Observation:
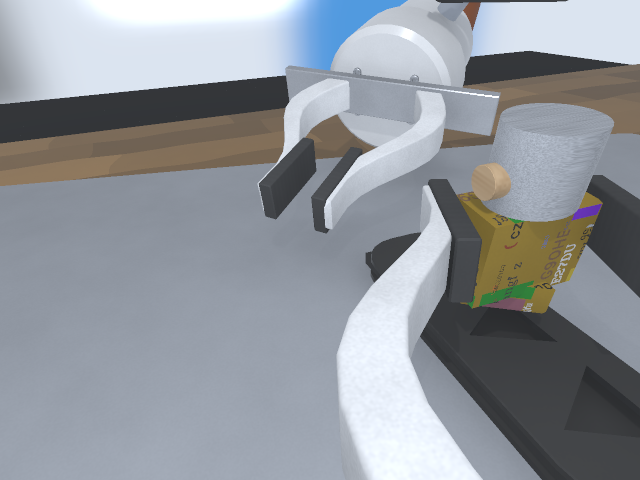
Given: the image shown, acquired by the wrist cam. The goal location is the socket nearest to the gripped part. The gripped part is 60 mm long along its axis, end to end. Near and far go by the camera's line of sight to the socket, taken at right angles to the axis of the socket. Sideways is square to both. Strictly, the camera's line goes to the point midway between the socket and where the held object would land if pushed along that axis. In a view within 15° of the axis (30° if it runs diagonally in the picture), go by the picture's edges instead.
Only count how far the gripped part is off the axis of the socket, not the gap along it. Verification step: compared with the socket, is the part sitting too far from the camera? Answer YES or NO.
YES

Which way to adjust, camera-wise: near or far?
Near.

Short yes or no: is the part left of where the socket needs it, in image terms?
Yes

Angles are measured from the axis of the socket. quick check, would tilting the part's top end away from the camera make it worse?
no

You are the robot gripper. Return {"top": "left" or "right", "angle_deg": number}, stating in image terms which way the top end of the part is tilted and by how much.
{"top": "right", "angle_deg": 4.1}
